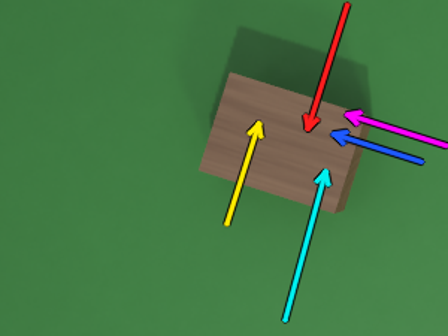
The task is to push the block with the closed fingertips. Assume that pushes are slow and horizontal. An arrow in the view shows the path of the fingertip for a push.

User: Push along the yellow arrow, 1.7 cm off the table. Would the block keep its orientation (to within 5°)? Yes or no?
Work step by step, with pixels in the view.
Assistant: The push goes from [226, 224] to [258, 123].
In the view, it goes mostly up.
The center of mass is at [289, 143].
The push's line passes left of the center of mass.
Pushing up, left of the center of mass, turns it clockwise.
Answer: No
